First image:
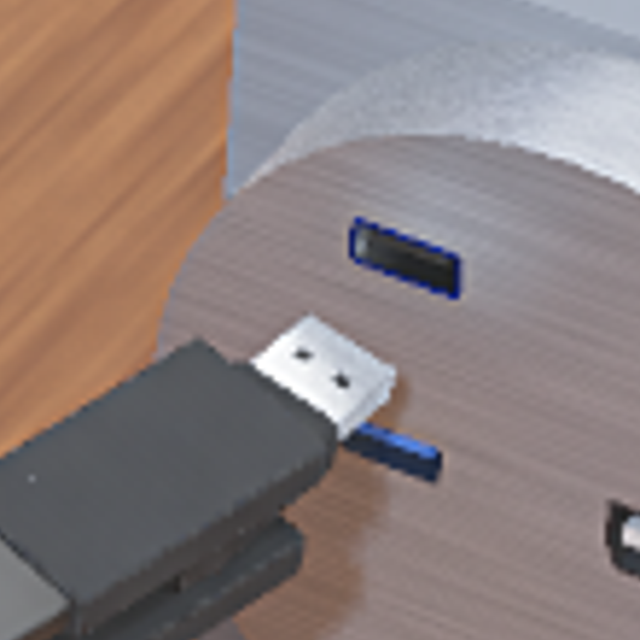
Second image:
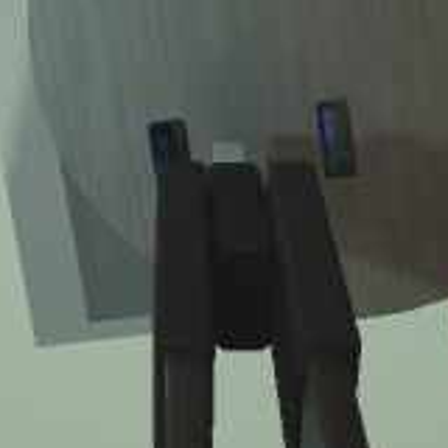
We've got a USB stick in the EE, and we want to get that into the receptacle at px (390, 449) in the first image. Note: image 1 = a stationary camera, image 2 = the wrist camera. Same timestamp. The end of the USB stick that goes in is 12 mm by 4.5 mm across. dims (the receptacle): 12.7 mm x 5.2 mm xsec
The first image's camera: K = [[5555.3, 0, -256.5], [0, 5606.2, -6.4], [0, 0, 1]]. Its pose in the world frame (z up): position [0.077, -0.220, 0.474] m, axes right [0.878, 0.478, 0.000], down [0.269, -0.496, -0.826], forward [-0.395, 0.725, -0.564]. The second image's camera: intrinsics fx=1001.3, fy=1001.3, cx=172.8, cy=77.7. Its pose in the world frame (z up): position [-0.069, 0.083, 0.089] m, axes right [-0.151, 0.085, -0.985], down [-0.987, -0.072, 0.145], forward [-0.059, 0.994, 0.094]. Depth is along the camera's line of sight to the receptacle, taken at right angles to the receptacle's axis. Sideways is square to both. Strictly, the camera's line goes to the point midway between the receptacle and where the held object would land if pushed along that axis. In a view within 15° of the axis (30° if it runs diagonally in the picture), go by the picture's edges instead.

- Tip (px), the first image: (349, 355)
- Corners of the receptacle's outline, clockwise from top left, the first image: (341, 411), (442, 450), (439, 487), (338, 448)
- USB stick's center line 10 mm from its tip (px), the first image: (295, 402)
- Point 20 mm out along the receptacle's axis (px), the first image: (306, 547)
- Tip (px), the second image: (226, 179)
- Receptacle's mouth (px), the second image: (336, 139)
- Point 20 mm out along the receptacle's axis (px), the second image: (349, 167)
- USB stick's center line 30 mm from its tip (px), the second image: (238, 267)
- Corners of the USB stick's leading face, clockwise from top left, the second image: (212, 142), (241, 142), (240, 215), (211, 215)
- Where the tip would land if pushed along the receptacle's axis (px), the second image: (227, 166)
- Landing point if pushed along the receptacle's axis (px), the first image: (384, 316)

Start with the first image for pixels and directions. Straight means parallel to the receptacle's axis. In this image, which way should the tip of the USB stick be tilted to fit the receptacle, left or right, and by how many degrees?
Left, 6 degrees

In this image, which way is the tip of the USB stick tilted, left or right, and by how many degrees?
Right, 6 degrees

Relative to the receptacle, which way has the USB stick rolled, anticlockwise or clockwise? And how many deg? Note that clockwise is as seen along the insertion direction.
Clockwise, 9 degrees

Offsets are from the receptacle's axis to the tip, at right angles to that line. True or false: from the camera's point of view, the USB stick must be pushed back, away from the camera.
True

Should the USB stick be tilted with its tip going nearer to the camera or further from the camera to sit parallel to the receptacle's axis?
Further

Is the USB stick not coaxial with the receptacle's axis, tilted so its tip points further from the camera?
No

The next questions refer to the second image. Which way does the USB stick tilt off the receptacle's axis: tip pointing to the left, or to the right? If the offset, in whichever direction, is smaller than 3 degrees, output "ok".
Left
